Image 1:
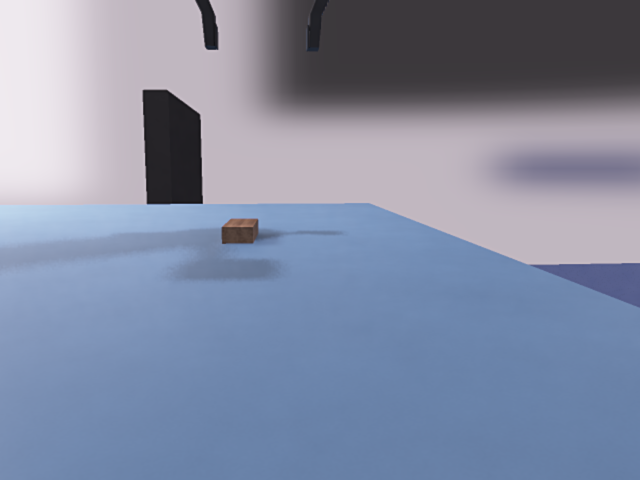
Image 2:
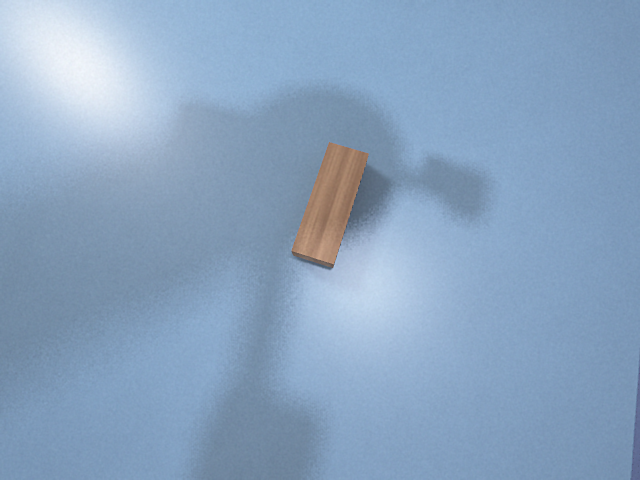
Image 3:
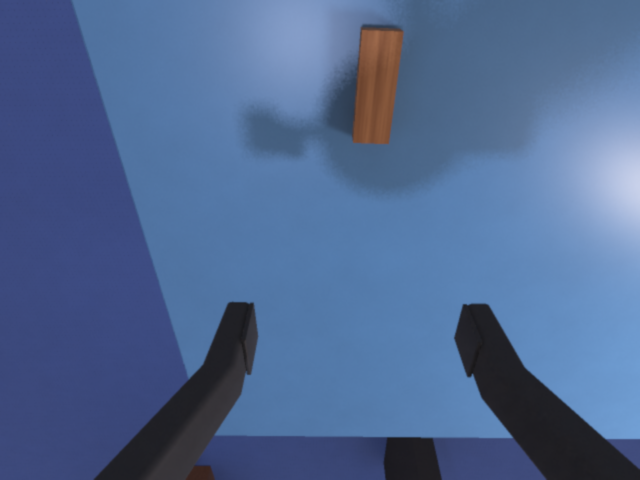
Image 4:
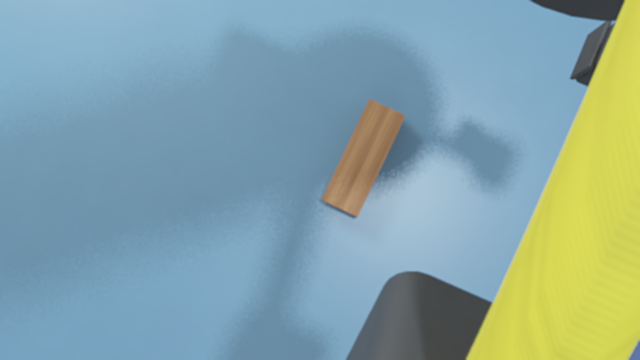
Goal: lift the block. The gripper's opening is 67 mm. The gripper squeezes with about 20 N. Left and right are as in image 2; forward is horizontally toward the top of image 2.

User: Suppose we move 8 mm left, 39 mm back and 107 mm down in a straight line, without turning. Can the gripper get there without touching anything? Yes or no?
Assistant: Yes
